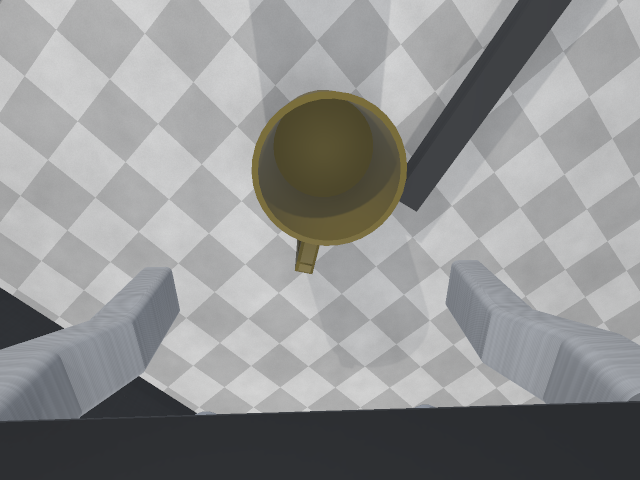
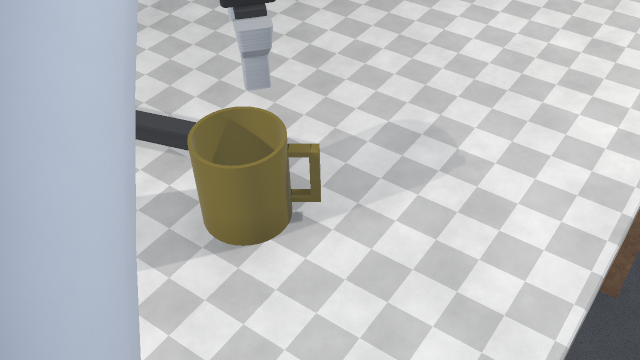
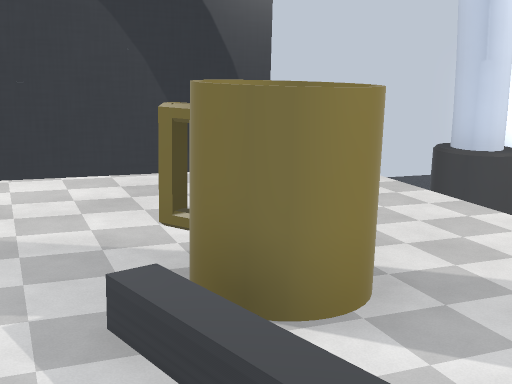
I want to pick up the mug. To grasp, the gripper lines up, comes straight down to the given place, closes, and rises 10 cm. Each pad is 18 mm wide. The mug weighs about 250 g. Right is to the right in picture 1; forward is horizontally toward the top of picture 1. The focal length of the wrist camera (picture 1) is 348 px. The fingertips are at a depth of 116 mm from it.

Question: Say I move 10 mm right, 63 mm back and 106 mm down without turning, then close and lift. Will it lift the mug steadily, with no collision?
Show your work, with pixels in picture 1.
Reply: Open fingertips: (260, 286) and (393, 283)
Their height above the table: 75 mm
Way in: clear.
Between the pads: nothing. They close 2 mm to the side of it.
Answer: No

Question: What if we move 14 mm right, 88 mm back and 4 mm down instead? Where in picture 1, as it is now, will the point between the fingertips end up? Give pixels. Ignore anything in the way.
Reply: (346, 451)

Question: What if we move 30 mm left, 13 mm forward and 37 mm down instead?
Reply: (239, 215)

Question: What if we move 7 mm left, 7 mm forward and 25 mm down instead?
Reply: (294, 238)

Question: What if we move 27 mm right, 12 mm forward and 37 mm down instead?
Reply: (376, 215)
